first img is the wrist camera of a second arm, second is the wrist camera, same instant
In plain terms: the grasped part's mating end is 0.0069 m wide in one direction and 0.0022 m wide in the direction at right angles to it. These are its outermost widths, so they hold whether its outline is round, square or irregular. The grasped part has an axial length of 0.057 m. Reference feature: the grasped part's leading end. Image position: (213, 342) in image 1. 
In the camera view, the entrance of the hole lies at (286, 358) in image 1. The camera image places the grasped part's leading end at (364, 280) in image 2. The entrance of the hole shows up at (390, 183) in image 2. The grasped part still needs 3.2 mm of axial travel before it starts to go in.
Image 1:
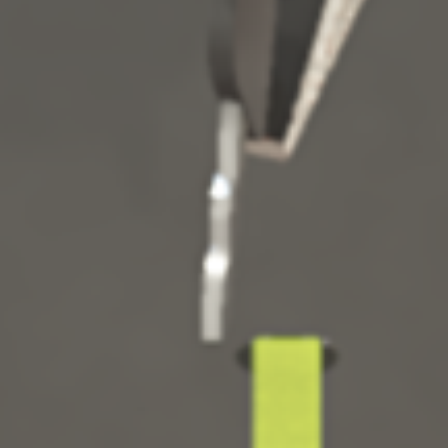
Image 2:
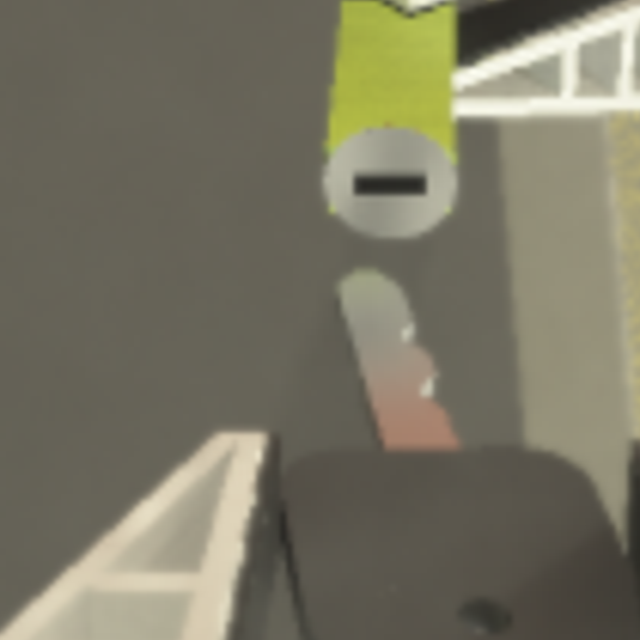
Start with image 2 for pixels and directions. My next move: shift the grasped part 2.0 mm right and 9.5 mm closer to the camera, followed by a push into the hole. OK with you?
Not yet. Swing the grasped part's tail end 12° left and 6° farther from the camera, pivoting on its tip. Turn it 7° counterclockwise, as seen from its tail end. Then make that move, and guide it straight in.

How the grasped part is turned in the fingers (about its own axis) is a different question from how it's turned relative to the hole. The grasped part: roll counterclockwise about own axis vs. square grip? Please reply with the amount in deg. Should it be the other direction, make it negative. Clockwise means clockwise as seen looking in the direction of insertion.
-7
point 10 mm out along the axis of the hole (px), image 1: (286, 286)
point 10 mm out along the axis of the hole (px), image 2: (387, 242)
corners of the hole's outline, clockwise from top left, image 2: (353, 172), (427, 173), (426, 194), (354, 193)
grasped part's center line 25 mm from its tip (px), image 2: (413, 425)
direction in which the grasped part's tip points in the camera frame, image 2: [-0.20, -0.56, 0.81]
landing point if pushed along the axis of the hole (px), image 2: (366, 261)
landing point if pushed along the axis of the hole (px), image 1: (212, 365)
